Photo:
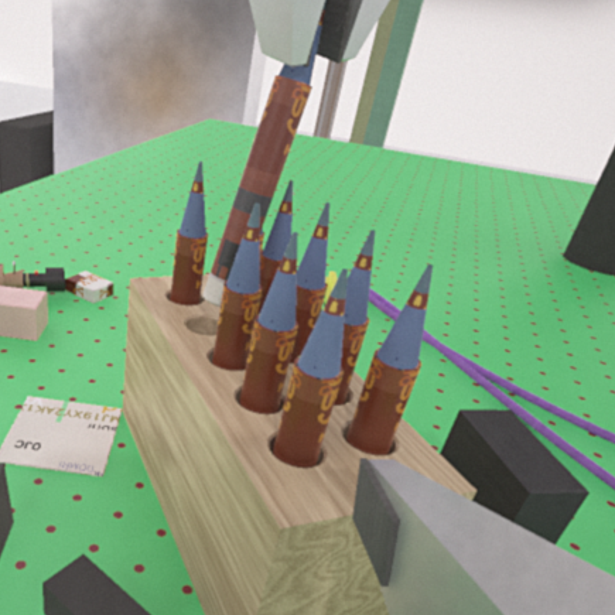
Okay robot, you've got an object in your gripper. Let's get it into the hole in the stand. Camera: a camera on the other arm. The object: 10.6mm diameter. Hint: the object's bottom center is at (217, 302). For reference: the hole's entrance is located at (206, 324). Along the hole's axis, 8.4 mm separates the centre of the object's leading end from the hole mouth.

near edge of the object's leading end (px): (217, 306)
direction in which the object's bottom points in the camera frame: [-0.27, 0.86, 0.44]
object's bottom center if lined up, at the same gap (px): (209, 301)
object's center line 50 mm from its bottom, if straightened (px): (242, 135)
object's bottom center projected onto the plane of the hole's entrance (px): (214, 325)
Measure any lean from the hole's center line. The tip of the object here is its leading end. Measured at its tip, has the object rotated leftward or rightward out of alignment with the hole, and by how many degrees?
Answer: Leftward, 10°
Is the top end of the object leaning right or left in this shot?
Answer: Right.
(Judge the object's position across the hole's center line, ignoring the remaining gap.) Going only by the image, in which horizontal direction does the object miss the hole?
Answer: Rightward
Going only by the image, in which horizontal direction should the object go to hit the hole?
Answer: Leftward
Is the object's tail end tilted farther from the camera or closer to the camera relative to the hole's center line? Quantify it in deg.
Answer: farther, 7 degrees
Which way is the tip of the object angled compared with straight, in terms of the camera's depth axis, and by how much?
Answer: Toward the camera, 7°
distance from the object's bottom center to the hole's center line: 2.7 mm
